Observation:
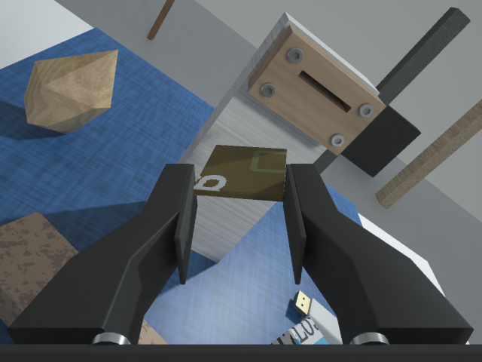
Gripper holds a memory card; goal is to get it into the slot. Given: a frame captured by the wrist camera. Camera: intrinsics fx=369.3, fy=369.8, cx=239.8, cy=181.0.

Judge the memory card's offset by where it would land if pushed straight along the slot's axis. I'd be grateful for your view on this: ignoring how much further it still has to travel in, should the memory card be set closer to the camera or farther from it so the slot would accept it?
closer
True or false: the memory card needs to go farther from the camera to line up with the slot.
False
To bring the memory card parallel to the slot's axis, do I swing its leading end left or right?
left
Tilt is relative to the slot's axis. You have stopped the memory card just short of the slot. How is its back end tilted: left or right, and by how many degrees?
Left, 4.8°
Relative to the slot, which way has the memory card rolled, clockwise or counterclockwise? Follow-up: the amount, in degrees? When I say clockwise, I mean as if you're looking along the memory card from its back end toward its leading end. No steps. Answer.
counterclockwise, 35.4°
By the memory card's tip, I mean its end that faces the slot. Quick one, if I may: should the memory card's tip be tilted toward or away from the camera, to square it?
Toward
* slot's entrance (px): (325, 92)
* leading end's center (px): (251, 149)
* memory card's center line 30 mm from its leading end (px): (238, 191)
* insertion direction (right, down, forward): [0.02, -0.54, 0.84]
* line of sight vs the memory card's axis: 23.0°
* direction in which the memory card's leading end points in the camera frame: [0.14, -0.45, 0.88]
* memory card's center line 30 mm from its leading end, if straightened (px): (251, 201)
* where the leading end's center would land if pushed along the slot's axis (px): (251, 120)
